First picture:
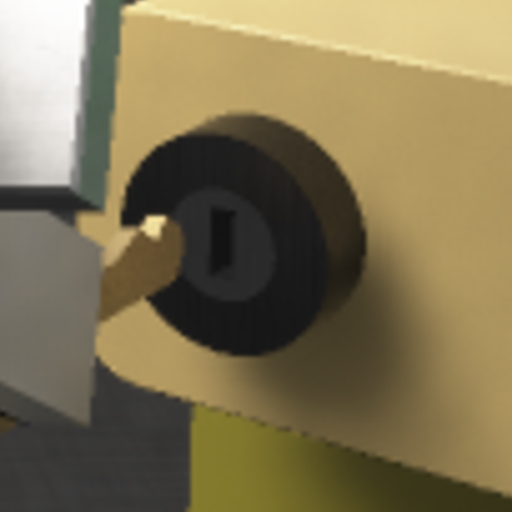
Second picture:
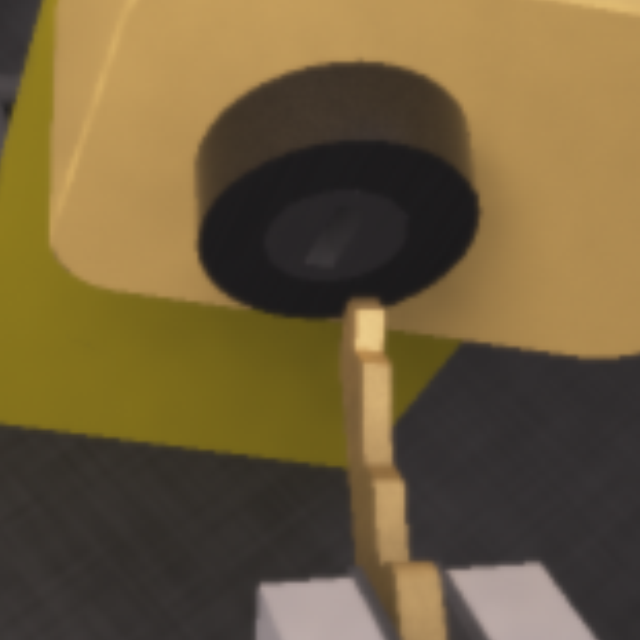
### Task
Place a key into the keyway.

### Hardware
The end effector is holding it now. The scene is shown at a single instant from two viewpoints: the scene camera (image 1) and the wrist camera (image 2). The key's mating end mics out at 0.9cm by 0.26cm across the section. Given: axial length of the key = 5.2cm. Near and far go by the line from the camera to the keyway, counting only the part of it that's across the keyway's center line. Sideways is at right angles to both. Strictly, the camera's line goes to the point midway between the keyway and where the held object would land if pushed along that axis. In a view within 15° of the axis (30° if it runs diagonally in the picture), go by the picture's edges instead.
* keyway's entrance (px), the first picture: (221, 244)
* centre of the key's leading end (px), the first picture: (173, 237)
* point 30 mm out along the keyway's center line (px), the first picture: (103, 313)
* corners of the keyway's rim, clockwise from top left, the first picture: (211, 206), (234, 211), (232, 283), (209, 277)
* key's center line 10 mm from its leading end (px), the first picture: (133, 259)
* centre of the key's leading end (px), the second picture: (360, 307)
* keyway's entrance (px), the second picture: (335, 237)
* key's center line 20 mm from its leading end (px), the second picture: (375, 479)
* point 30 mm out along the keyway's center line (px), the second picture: (355, 478)
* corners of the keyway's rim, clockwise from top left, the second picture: (338, 205), (368, 210), (332, 267), (303, 263)
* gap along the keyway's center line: 12.8 mm
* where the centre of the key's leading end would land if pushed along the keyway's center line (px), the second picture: (351, 208)
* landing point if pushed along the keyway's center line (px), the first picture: (221, 210)

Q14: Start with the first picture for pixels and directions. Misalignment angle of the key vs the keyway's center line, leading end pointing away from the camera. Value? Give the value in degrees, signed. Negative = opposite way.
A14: -0.1

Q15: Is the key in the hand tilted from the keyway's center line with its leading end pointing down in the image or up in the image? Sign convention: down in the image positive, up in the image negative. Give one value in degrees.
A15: 0.1

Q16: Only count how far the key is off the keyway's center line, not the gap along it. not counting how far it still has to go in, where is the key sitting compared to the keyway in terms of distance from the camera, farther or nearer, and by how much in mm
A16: nearer, 2.8 mm

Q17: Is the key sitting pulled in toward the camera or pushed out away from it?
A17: Pulled in toward the camera, 2.8 mm.

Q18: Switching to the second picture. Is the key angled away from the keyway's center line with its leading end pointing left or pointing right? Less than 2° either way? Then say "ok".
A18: ok

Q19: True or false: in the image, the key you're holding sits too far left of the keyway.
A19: False

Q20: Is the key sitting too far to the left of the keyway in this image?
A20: No
